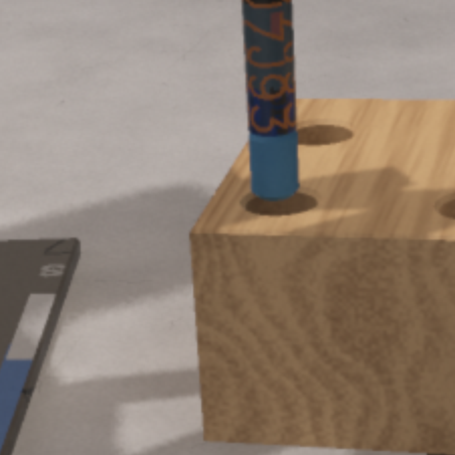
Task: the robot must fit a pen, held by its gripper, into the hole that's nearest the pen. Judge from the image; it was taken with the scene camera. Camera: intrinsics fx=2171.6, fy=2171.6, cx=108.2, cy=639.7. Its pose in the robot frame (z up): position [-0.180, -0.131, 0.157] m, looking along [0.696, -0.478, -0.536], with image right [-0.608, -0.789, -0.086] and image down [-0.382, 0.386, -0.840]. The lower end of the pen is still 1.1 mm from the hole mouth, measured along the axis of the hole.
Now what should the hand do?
It's lined up and straight, so slide it straight in.
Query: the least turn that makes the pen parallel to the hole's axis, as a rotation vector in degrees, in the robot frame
[0, 0, 0]
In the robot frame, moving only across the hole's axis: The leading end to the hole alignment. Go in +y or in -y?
-y
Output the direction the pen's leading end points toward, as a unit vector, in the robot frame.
[0.00, 0.00, -1.00]
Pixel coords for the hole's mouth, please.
(281, 200)
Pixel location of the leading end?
(275, 194)
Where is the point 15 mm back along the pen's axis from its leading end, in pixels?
(271, 97)
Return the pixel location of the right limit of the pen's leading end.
(293, 193)
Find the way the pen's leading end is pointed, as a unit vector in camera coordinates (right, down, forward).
[0.08, 0.84, 0.54]
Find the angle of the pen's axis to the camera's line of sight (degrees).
69°
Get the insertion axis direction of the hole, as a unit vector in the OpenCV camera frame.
[0.09, 0.84, 0.54]
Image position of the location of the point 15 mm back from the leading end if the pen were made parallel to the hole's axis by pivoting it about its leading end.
(271, 97)
